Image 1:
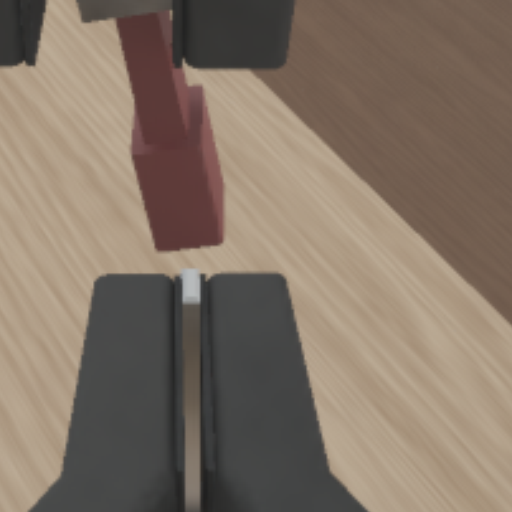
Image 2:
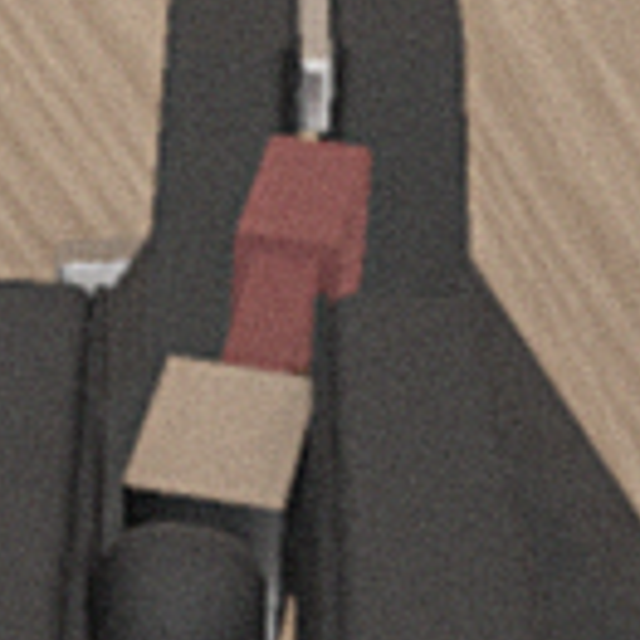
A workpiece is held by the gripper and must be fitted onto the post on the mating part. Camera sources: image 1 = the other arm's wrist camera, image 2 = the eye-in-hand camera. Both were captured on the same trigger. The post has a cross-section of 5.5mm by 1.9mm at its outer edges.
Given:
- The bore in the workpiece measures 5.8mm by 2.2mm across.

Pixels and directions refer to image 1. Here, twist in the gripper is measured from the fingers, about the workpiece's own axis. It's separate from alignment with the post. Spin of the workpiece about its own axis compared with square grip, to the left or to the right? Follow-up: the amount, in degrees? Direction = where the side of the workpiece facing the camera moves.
0°
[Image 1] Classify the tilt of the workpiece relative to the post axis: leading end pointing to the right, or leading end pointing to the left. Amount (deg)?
11° right
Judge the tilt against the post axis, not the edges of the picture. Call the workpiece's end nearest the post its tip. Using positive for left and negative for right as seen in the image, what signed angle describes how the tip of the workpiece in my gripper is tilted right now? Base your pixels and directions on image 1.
-11°
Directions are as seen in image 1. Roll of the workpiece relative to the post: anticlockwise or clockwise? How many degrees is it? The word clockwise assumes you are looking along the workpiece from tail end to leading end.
2° clockwise
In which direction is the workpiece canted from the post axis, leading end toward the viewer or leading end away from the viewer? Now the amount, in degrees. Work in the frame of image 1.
1° away
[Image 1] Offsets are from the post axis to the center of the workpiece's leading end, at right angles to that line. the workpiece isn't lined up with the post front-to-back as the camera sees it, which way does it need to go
back, away from the camera
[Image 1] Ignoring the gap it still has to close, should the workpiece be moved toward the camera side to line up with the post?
No
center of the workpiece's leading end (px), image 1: x=191, y=217
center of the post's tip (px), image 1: x=190, y=282
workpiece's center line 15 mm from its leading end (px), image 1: x=161, y=93
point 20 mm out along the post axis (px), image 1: x=190, y=123
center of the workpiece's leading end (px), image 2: x=316, y=205
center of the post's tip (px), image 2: x=315, y=99
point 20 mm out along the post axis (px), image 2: x=320, y=255
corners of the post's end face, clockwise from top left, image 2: x=309, y=71, x=322, y=71, x=321, y=128, x=307, y=128
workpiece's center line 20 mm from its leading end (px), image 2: x=261, y=380
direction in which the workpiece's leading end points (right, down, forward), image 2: [0.22, -0.50, 0.84]
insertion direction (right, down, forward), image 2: [0.03, -0.49, 0.87]
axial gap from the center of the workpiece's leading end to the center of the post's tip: 10.2 mm
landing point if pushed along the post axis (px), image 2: x=314, y=128
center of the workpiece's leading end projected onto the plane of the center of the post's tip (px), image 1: x=191, y=296
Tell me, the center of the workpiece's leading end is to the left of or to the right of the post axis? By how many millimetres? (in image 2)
0.1 mm left
